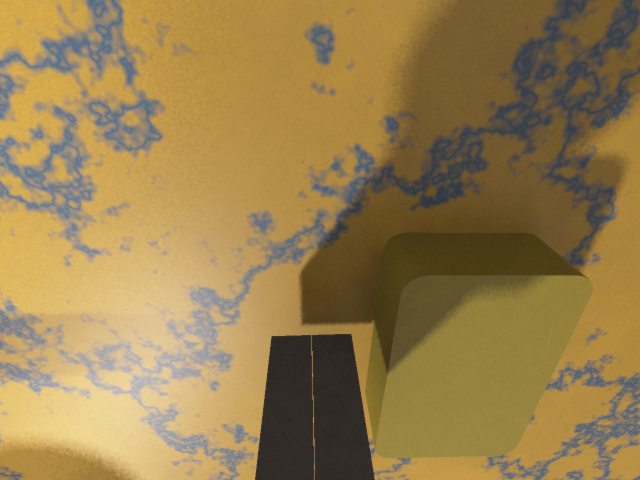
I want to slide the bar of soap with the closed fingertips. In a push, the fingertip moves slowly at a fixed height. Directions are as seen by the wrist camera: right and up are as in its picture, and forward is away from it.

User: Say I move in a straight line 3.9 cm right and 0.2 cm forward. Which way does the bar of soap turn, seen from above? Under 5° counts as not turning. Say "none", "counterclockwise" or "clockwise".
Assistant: none

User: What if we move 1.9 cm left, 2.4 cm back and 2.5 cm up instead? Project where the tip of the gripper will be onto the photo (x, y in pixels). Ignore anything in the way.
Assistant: (237, 295)

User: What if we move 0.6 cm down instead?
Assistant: (312, 375)

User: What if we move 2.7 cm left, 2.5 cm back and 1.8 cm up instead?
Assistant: (210, 322)

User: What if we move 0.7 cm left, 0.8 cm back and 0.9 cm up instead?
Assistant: (287, 336)
